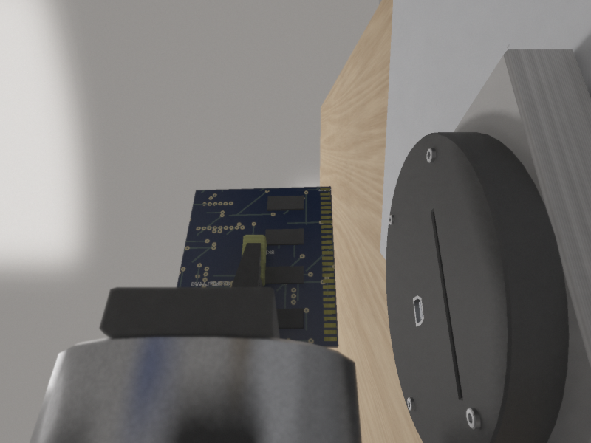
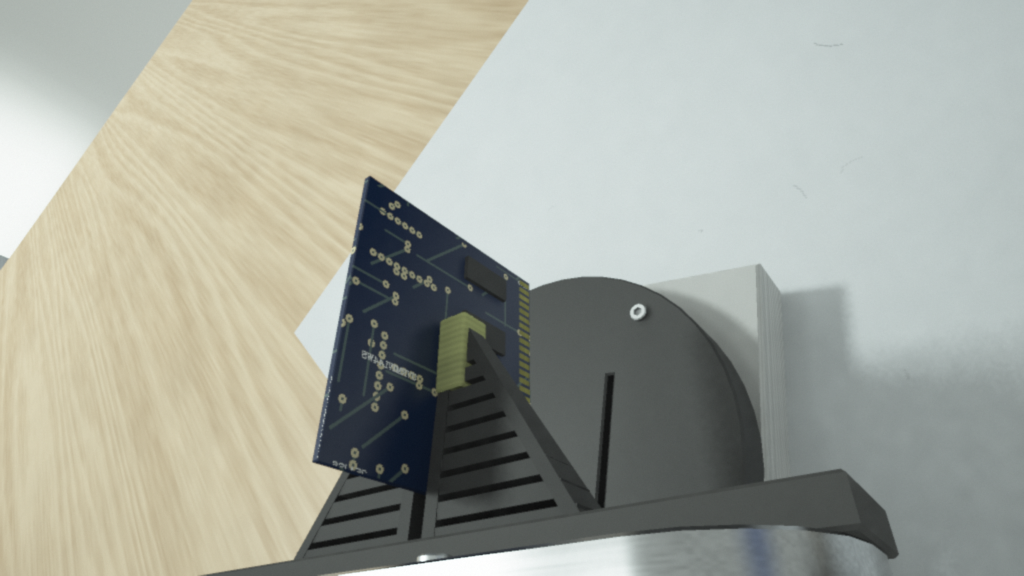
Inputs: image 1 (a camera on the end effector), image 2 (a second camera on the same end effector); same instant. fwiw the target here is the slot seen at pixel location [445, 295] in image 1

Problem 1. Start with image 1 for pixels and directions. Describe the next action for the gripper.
Tilt the gripped board's tail end 4° toward the camera, pivoting on its leading end. Twist it 10° clockwise, as seen from its tail end. Move the gripped board 12.2 mm down in the image and 3.8 mm toward the camera. Then guide it straight in.
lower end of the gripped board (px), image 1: [334, 257]
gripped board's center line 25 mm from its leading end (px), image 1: [258, 258]
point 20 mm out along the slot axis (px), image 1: [381, 295]
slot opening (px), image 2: [601, 482]
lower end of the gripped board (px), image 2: [528, 391]
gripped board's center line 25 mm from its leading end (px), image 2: [449, 351]
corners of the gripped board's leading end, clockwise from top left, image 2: [524, 289], [529, 286], [531, 518], [525, 520]
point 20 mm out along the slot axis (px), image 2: [558, 463]
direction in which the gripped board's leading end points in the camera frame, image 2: [0.65, 0.42, 0.63]
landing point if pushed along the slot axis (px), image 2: [603, 433]
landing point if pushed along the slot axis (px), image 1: [438, 257]
